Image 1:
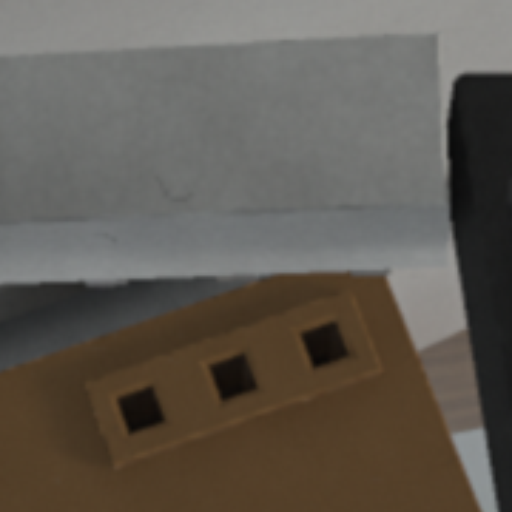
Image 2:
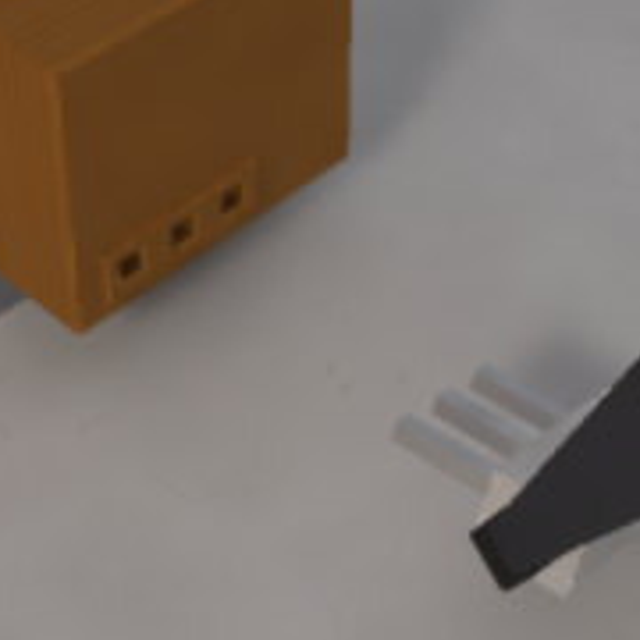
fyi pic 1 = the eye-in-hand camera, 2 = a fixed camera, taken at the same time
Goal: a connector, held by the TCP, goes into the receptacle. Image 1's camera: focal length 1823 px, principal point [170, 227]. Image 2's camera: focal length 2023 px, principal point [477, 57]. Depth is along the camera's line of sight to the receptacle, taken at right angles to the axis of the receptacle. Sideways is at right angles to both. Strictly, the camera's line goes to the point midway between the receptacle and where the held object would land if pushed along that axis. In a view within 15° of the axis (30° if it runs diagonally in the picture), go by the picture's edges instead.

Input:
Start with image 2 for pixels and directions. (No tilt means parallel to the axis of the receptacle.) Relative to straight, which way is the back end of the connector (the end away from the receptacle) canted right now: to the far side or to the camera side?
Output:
Far side

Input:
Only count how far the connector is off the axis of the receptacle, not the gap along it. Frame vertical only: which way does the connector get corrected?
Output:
Toward the bottom

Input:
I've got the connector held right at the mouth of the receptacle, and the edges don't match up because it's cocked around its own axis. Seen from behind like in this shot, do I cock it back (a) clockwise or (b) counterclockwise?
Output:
b

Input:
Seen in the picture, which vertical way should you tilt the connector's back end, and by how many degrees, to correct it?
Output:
Down, 4°

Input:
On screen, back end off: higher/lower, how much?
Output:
Higher, 4°

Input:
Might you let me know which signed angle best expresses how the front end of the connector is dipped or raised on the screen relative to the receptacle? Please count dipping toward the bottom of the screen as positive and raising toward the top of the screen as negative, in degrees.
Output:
+4°

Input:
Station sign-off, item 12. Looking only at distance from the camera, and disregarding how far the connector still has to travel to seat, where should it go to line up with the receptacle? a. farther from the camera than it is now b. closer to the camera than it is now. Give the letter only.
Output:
a
